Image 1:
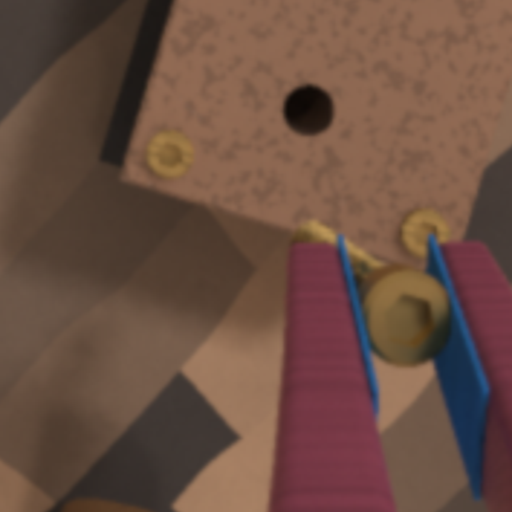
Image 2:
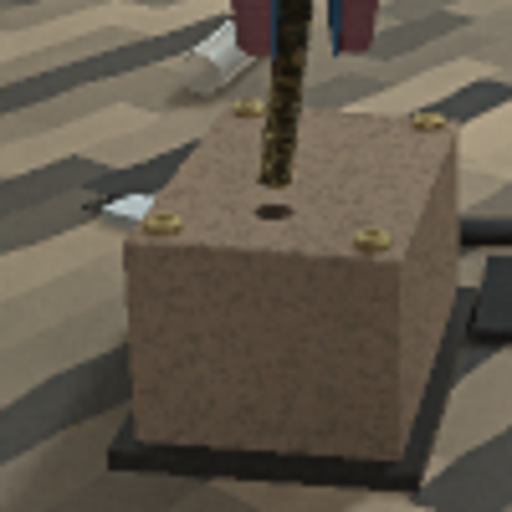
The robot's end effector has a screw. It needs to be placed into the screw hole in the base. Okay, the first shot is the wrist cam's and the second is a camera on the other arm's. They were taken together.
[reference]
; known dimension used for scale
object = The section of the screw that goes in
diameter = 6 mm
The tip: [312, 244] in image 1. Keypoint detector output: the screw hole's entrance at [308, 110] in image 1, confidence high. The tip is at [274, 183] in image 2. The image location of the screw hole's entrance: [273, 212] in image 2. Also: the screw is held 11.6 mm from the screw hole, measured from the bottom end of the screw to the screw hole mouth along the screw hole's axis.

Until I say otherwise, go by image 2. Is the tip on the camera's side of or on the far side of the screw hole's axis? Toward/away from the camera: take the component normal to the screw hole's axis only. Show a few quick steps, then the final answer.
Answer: Tip at [274, 183], screw hole at [273, 212]
Gap along the axis ≈ 11.6 mm
Pushed straight in, it lands at [276, 248]
Its miss has a component of 35.9 px towards the camera
Scale that way ≈ 2.3 px/mm
Offset = 35.9 / 2.3 = 15.6 mm
Final answer: camera's side

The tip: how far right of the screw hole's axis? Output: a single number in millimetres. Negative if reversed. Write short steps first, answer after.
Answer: Tip at [274, 183], screw hole at [273, 212]
Gap along the axis ≈ 11.6 mm
Pushed straight in, it lands at [276, 248]
Its miss has a component of 1.8 px right
Scale that way ≈ 5.98 px/mm
Offset = 1.8 / 5.98 = 0.3 mm
Final answer: 0.3

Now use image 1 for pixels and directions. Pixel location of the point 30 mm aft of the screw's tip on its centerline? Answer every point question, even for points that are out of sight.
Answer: [381, 298]

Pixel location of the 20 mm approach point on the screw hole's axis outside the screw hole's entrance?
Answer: [325, 127]

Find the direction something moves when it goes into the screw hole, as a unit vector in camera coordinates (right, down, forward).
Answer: [0.00, 0.03, 1.00]

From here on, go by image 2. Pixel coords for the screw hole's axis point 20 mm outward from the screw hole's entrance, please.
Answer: [270, 103]

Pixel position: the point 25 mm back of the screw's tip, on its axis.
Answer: [291, 36]

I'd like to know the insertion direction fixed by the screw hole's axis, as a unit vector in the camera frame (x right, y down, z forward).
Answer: [-0.06, 0.89, 0.45]

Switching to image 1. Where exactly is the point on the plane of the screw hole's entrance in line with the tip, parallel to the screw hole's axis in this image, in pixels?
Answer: [303, 227]
